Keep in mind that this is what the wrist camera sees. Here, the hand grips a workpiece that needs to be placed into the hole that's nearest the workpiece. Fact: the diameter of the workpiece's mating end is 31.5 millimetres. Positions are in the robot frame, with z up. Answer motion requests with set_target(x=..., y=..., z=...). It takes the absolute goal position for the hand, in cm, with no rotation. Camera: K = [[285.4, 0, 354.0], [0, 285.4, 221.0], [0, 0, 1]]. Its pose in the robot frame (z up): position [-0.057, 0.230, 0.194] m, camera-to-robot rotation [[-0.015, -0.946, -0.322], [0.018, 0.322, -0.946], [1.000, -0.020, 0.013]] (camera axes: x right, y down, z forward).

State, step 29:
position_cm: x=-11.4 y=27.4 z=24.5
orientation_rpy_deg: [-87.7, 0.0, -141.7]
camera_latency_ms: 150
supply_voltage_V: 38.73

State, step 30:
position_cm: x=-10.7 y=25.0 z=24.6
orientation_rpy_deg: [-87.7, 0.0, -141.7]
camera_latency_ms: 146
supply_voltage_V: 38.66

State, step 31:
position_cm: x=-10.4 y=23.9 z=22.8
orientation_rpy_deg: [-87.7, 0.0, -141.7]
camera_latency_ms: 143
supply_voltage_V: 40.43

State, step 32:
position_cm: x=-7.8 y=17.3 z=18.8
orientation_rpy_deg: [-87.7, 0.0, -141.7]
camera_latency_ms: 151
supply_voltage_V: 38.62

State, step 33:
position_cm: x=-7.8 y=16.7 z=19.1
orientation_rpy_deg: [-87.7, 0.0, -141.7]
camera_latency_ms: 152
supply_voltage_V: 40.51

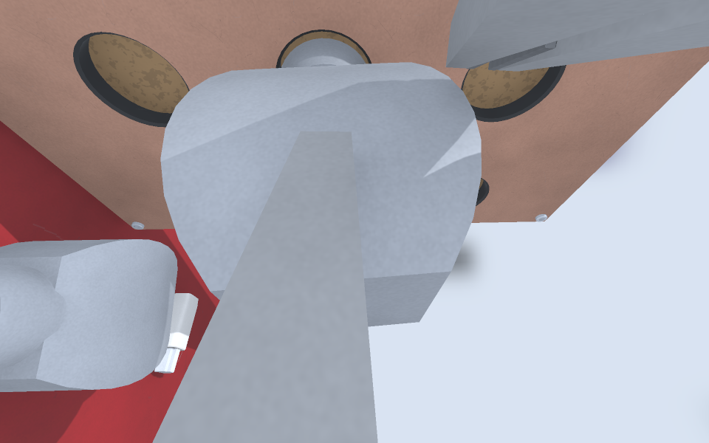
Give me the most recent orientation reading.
[-87.7, 0.0, -141.7]

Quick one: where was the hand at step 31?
x=-10.4 y=23.9 z=22.8

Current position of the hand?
x=-7.8 y=16.7 z=19.1
